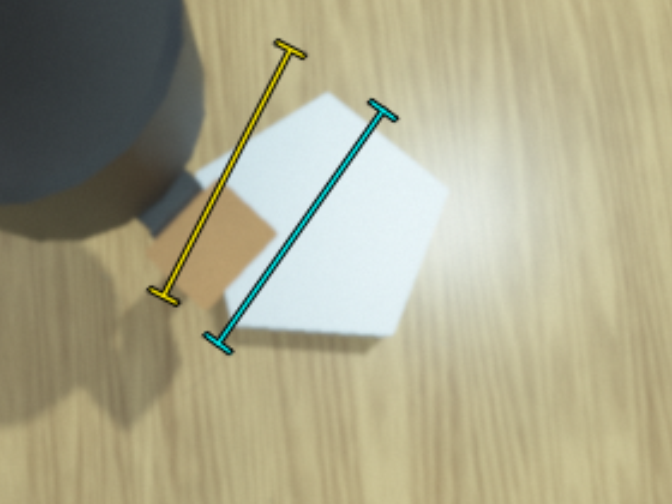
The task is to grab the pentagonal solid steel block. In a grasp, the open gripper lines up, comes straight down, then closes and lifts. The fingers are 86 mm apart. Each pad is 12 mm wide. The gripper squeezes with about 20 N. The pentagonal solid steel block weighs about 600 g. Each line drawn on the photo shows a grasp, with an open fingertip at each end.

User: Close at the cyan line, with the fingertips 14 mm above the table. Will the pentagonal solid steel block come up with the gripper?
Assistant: Yes
